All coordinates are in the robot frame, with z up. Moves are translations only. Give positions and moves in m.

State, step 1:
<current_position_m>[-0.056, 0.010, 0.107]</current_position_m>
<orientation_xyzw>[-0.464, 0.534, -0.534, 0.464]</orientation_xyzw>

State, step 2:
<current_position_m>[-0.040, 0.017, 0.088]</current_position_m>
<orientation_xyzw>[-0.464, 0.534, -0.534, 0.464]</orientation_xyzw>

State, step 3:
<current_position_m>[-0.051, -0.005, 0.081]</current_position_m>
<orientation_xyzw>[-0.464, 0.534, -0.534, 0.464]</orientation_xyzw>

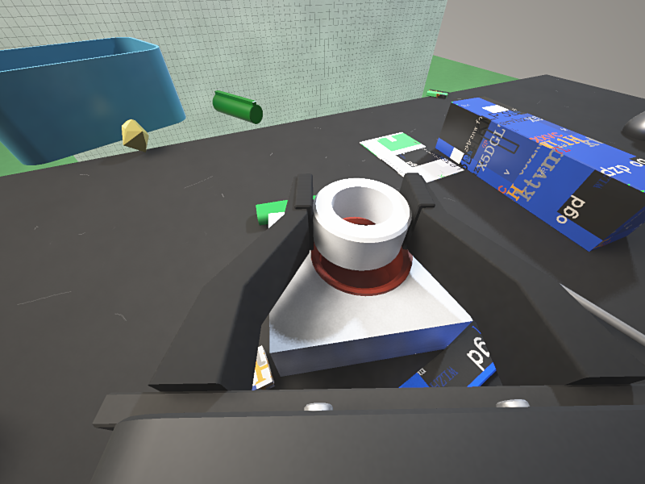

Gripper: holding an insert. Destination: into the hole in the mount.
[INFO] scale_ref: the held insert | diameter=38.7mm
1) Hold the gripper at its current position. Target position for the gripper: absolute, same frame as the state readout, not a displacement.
[-0.051, -0.005, 0.081]

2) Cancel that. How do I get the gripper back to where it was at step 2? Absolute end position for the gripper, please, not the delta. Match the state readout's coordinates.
[-0.040, 0.017, 0.088]

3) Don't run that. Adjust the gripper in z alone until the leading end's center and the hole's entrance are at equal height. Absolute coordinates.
[-0.051, -0.005, 0.073]
